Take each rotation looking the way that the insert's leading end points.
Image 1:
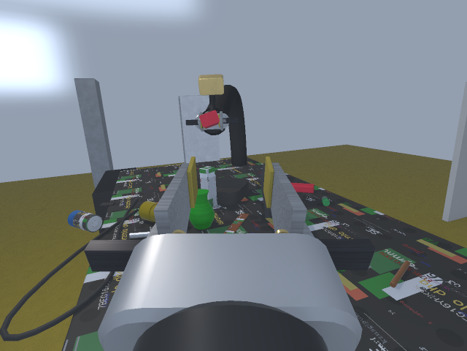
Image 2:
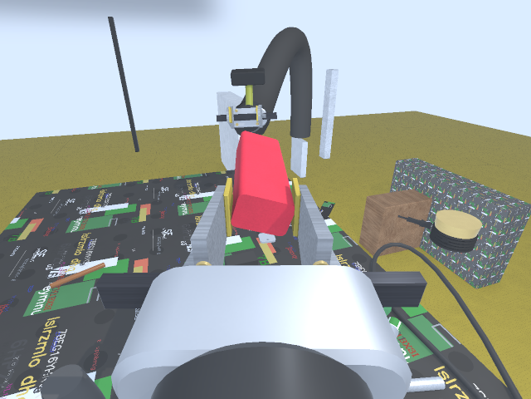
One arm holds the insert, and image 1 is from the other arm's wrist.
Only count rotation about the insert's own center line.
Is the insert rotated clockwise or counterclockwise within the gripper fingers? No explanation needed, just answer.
clockwise

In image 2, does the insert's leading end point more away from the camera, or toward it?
away
